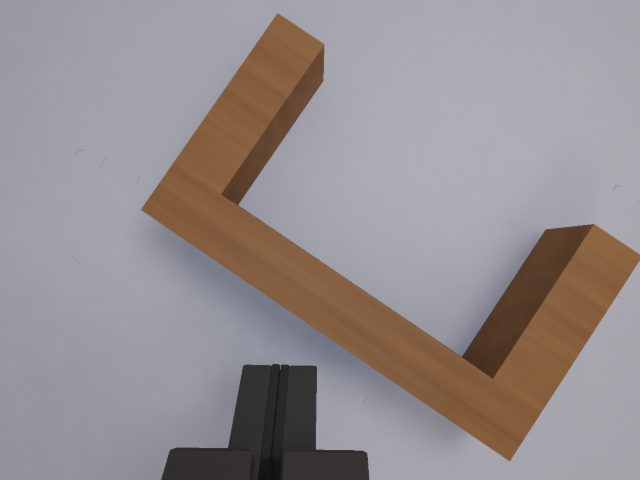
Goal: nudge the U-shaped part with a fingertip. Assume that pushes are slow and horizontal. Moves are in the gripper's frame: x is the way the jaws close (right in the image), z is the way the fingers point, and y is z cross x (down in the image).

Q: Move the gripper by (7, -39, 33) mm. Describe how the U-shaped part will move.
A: It slides, and turns clockwise by about 25° (seen from above).

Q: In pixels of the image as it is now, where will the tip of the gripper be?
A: (310, 207)

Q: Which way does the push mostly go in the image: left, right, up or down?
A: up
